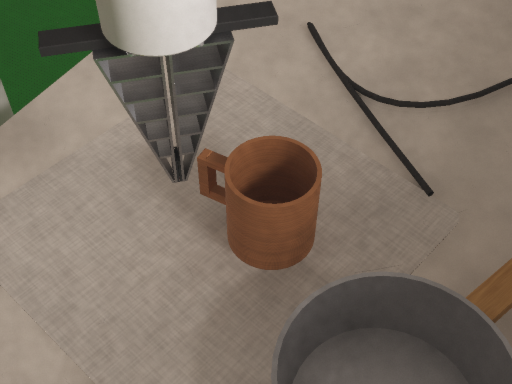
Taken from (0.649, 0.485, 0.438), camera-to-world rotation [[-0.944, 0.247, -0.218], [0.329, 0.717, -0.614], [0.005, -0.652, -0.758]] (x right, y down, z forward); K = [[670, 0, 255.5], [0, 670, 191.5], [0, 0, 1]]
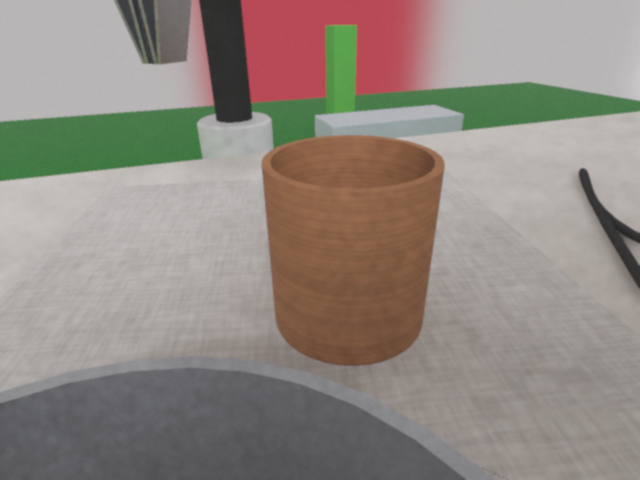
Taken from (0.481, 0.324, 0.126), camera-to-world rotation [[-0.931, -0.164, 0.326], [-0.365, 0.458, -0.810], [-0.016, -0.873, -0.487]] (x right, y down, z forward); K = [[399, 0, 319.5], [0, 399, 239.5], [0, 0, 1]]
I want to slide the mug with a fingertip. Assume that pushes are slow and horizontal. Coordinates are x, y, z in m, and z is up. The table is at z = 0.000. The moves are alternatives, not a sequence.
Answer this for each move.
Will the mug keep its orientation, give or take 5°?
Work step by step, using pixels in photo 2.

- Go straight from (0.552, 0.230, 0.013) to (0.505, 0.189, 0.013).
Center of mass: (344, 246)
Path: (241, 353) to (384, 315)
Looking along the push, its line passes 0.030 m right of the center of mass.
Pushing on the right turns it counterclockwise.
Answer: No

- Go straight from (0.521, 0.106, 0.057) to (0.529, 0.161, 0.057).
Center of mass: (344, 246)
Path: (396, 157) to (353, 190)
Looking along the push, its line passes 0.001 m right of the center of mass.
That leaves almost no lever to turn it.
Answer: Yes

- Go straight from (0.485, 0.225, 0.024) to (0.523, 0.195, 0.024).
Center of mass: (344, 246)
Path: (422, 372) to (341, 295)
Looking along the push, its line passes 0.014 m left of the center of mass.
Pushing on the left turns it clockwise.
Answer: No

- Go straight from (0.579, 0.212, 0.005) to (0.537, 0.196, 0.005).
Center of mass: (344, 246)
Path: (213, 323) to (312, 322)
Looking along the push, its line passes 0.020 m right of the center of mass.
Pushing on the right turns it counterclockwise.
Answer: No
